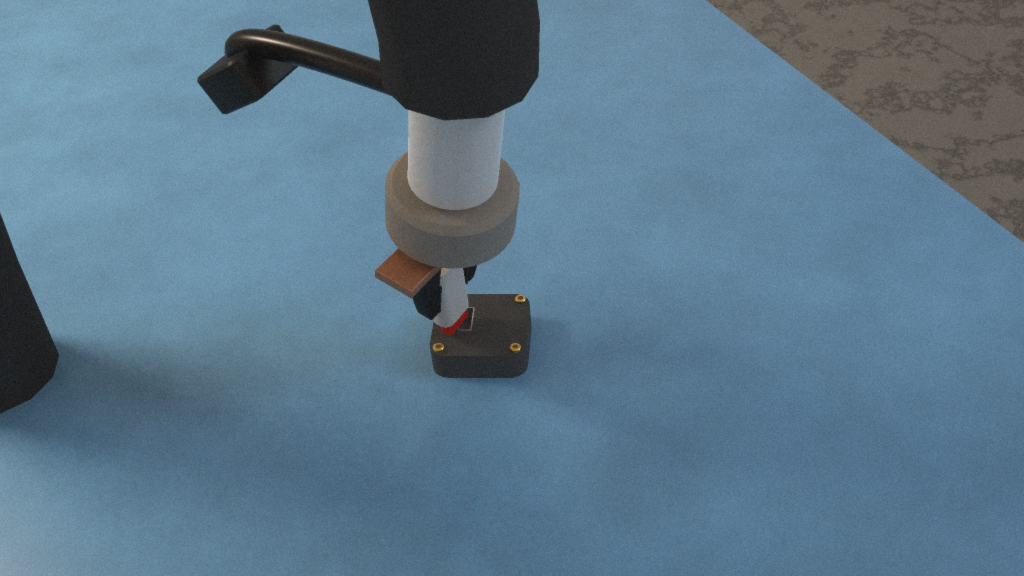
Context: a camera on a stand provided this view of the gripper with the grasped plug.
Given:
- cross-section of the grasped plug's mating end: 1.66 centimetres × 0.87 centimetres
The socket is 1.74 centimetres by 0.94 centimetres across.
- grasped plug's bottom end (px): (453, 323)
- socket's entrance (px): (463, 318)
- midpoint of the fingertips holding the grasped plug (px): (446, 294)
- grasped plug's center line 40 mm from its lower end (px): (444, 274)
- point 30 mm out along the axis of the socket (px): (457, 278)
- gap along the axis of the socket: 2.3 mm
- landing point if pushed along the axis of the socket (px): (453, 326)
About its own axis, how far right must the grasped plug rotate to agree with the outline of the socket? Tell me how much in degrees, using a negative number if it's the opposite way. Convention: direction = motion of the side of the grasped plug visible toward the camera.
30
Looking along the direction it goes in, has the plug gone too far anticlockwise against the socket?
No
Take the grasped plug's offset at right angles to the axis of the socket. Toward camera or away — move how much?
4.7 mm away from the camera.
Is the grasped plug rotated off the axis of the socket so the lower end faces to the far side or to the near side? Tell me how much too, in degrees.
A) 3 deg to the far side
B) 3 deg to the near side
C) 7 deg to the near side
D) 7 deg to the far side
D
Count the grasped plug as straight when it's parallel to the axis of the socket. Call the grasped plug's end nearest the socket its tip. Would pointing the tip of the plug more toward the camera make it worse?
No
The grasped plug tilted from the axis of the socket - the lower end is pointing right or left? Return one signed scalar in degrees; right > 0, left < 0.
1
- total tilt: 7 deg
